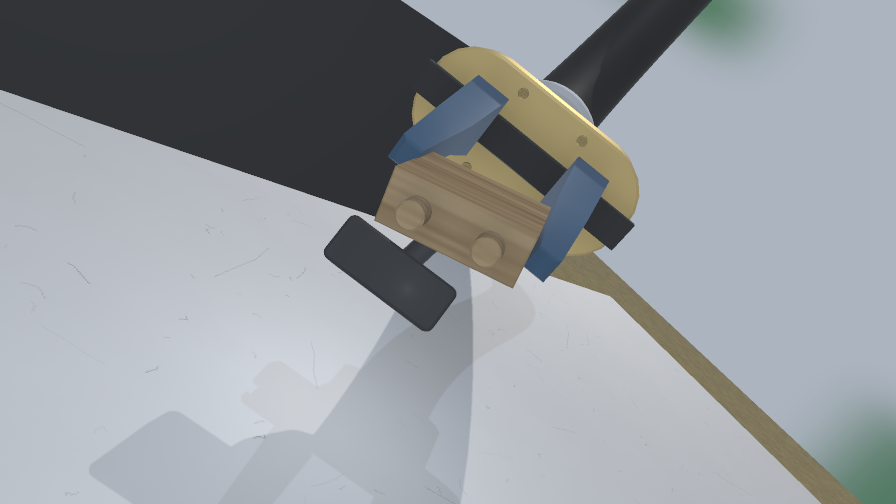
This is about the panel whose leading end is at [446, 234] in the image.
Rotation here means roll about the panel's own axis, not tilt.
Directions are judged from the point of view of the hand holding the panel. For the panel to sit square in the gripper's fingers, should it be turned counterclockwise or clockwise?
Counterclockwise
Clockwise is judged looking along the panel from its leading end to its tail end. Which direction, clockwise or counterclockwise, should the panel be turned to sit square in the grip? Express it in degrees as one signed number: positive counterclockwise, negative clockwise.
-14
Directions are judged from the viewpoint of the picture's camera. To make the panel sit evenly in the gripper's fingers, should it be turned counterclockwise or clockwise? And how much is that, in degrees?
Clockwise, 14°
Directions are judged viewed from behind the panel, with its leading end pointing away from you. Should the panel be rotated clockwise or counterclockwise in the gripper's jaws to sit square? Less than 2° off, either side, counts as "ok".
Counterclockwise
